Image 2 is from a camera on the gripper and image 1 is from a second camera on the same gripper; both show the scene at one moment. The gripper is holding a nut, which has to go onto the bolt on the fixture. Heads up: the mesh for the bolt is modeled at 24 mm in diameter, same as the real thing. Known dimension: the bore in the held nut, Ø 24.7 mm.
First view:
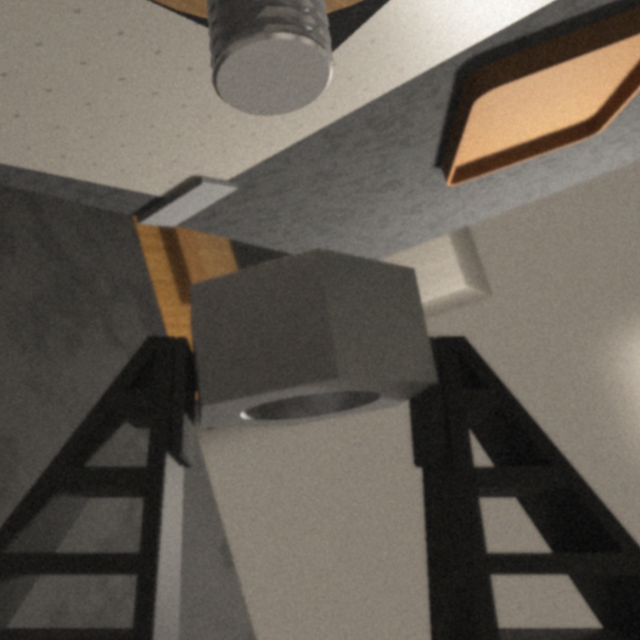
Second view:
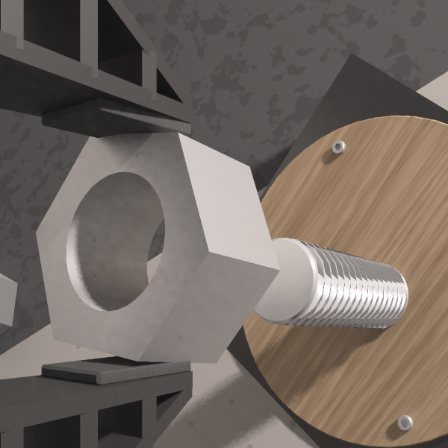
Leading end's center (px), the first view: (294, 298)
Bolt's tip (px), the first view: (273, 80)
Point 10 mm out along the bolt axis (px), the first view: (277, 125)
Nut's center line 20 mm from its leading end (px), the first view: (310, 404)
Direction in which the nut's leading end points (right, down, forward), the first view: [-0.12, -0.96, 0.27]
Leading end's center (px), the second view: (191, 259)
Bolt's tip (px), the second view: (277, 280)
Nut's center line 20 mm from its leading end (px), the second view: (114, 241)
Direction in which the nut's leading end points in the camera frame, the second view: [0.53, 0.12, 0.84]
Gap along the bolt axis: 42 mm
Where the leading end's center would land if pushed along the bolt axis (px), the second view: (299, 278)
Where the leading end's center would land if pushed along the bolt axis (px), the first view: (275, 102)
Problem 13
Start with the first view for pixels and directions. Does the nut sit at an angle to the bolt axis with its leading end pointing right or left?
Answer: Left
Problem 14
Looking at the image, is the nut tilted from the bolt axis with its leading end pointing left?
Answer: Yes
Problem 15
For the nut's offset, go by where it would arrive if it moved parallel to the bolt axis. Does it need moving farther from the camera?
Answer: No.
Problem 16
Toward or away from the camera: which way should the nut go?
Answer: Toward the camera
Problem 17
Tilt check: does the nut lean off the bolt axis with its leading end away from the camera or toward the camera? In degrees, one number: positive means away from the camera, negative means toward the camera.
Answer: 0.3
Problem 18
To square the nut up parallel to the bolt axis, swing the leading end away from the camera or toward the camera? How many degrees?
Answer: Toward, 0.3 degrees
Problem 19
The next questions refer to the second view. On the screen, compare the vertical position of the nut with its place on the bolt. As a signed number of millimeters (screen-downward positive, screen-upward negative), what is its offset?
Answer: -1 mm
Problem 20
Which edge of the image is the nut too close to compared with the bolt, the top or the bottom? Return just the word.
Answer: top
